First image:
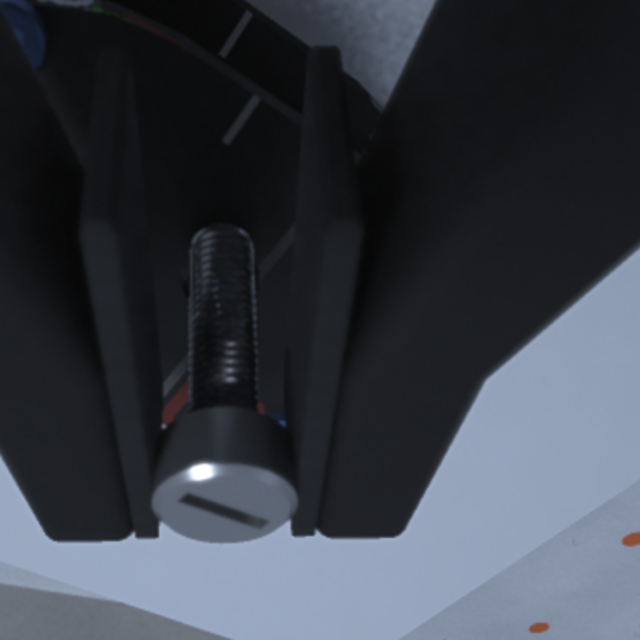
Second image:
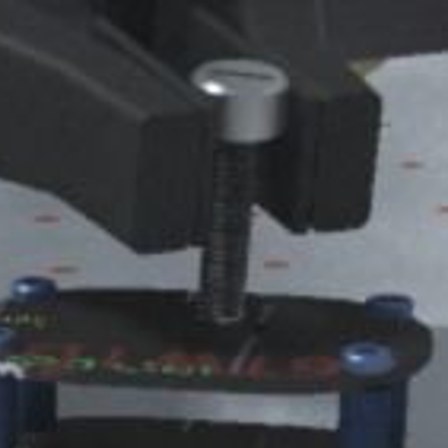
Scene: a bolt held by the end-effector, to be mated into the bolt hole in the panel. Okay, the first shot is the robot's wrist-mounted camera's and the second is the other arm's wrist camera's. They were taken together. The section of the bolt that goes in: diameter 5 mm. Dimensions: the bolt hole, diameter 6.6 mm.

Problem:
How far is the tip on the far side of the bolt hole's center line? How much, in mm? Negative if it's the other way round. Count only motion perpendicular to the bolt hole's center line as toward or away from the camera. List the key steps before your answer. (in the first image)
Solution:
The first image: tip at (221, 246), bolt hole at (220, 281)
The second image: tip at (219, 314), bolt hole at (234, 328)
Let g be the gap along the axis, d the offset away from the first image's camera, and s the offset to the right in the first image
s ≈ 0.2 mm
In the first image it looks -2.7 mm out along the axis: 0.59 g + 0.81 d = -2.7
In the second image it looks 1.3 mm out along the axis: 0.97 g - 0.23 d + 0.12 s = 1.3
Solving: g = 0.4 mm, d = -3.7 mm
Final answer: -3.7
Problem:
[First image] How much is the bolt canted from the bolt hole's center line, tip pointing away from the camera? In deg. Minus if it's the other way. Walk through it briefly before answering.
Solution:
If it were straight, the bolt would be seen about 34° from end-on
It's seen about 42° from end-on
Its back end leans 42 - 34 = 8° away from the camera, so its tip points toward the camera
Final answer: -8
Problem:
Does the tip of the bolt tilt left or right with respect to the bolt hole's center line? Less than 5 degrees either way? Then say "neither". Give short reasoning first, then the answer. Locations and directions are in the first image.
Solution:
Tip at (221, 246)
20 mm back along its center line: (224, 454)
If it were straight, that would be at (227, 426)
The difference has a component of 3.8 px left
At about 15.09 px/mm, that's 3.8 / 15.09 = 0.3 mm
Its back end leans asin(0.3 / 20) = 1° that way, so its tip points right
Final answer: neither
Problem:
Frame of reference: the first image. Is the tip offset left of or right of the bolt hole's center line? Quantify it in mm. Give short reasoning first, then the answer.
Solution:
Tip at (221, 246), bolt hole at (220, 281)
Gap along the axis ≈ 0.5 mm
Pushed straight in, it lands at (221, 242)
Its miss has a component of 1.9 px right
Scale that way ≈ 12.39 px/mm
Offset = 1.9 / 12.39 = 0.2 mm
Final answer: right, 0.2 mm
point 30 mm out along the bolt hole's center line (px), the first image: (229, 579)
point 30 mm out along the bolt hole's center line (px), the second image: (245, 18)
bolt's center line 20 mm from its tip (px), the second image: (236, 120)
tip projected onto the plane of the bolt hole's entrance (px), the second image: (219, 319)
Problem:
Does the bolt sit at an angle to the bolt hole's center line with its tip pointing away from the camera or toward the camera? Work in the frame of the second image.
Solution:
away
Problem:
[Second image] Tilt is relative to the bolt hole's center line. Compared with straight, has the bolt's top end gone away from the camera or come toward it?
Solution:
Toward
